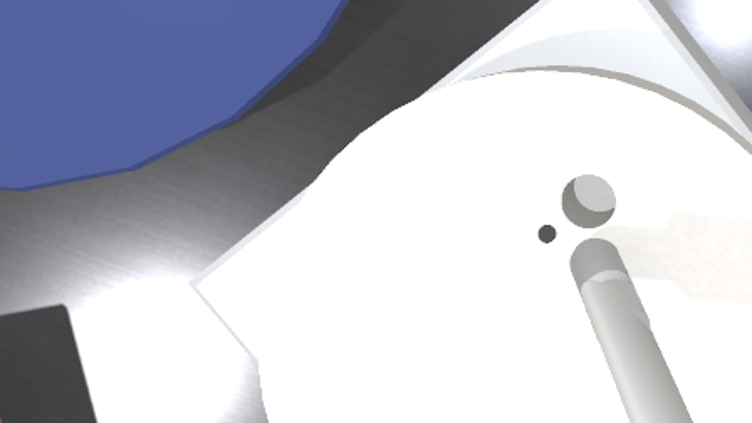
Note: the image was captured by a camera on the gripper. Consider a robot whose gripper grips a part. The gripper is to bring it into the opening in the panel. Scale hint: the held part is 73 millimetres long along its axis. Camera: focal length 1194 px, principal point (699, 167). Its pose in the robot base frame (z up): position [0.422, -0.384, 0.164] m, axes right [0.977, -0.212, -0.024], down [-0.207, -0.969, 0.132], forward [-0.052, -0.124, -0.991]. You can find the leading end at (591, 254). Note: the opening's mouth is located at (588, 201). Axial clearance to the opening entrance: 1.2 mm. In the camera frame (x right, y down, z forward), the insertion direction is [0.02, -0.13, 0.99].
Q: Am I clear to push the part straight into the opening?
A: No. Swing the part's rear end 19° to the left and 22° toward the top of the picture, pivoting on its leading end. Shift the part 6 mm toward the top of the picture. Then push it straight in.
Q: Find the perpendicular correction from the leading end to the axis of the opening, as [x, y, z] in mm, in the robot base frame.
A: [0.8, 5.6, 0.0]
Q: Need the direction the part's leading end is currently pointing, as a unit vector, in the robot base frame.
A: [-0.24, 0.43, -0.87]
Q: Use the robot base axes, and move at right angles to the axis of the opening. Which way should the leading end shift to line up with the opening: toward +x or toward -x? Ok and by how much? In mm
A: +x, 1 mm
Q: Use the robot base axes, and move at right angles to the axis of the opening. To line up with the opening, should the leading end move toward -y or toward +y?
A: +y
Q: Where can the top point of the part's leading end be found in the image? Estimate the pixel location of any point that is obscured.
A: (593, 237)
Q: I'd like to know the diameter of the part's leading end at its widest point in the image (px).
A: 40 px
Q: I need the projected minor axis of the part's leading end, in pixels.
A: 32 px
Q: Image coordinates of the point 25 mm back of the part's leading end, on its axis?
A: (654, 402)
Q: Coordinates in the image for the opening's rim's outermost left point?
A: (561, 201)
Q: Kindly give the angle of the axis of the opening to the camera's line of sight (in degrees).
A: 11°
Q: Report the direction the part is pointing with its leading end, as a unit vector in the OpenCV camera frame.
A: [-0.30, -0.48, 0.82]
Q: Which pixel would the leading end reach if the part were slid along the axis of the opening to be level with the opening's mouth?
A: (593, 252)
